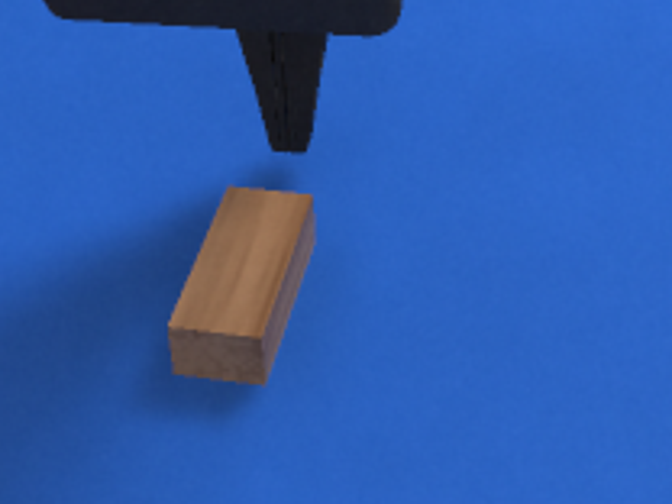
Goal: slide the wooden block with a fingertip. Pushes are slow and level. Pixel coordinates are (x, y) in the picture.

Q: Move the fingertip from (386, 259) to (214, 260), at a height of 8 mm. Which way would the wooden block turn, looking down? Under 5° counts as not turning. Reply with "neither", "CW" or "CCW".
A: CCW
